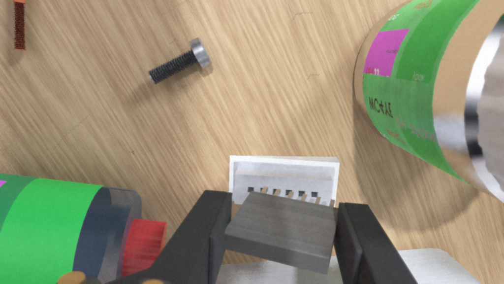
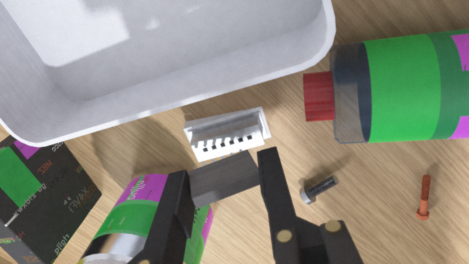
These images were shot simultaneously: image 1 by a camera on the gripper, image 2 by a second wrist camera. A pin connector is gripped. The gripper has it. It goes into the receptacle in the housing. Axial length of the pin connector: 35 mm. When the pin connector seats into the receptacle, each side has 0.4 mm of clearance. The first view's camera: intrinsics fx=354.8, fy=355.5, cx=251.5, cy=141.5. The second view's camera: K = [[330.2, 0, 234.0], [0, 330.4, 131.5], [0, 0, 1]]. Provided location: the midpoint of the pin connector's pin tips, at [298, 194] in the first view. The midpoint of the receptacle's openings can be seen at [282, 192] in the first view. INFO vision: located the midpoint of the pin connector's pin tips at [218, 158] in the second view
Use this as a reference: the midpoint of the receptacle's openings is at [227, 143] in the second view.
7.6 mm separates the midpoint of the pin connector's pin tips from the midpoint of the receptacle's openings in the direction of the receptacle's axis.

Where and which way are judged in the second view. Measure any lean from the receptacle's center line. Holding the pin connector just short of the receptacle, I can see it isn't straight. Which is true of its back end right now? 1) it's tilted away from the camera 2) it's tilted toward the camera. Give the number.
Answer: 2

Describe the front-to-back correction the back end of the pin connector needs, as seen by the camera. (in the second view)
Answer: Leaning away from the camera

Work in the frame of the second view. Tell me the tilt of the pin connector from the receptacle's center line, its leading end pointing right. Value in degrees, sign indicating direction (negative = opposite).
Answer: -9

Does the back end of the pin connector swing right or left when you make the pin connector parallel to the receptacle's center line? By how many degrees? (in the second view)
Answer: left, 9°

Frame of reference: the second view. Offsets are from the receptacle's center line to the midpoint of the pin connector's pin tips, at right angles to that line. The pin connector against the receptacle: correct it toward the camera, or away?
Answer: toward the camera

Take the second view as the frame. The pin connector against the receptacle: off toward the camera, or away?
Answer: away
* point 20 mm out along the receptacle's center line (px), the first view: [281, 214]
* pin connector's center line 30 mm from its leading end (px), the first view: [277, 242]
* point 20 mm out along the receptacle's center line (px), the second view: [226, 165]
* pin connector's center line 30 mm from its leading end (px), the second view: [226, 185]
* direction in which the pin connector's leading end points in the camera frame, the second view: [-0.18, -0.32, 0.93]
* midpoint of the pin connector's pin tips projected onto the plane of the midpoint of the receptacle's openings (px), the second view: [218, 150]
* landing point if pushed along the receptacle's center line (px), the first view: [297, 187]
